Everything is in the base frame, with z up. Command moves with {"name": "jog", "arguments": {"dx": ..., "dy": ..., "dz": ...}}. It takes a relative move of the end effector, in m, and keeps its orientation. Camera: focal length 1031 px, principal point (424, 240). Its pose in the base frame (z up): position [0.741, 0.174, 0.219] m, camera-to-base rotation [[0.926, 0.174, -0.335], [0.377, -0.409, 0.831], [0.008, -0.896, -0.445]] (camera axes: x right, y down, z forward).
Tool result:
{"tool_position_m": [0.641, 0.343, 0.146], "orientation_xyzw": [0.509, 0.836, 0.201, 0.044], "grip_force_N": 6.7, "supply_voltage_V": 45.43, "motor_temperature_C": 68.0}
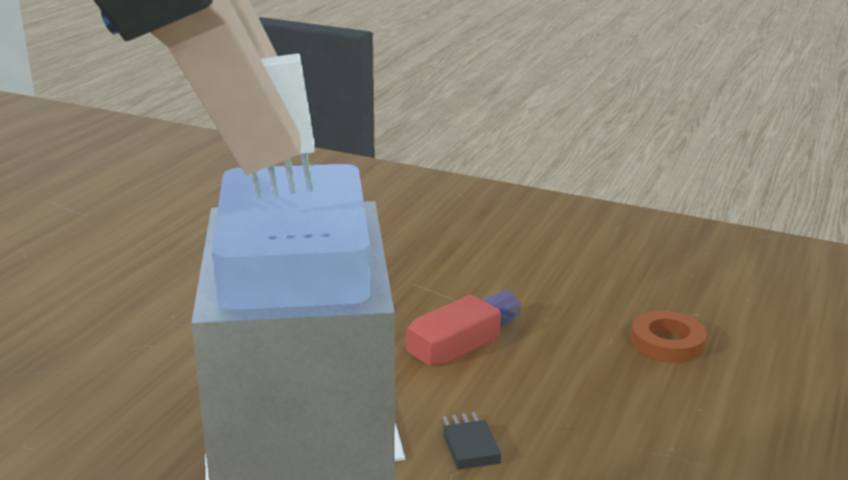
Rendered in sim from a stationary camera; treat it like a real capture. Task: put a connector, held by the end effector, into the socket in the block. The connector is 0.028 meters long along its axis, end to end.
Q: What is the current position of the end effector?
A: [0.641, 0.343, 0.146]
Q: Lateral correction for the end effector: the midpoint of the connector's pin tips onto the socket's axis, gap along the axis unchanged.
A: {"name": "jog", "arguments": {"dx": 0.007, "dy": -0.007, "dz": 0.000}}
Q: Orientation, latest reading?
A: [0.509, 0.836, 0.201, 0.044]
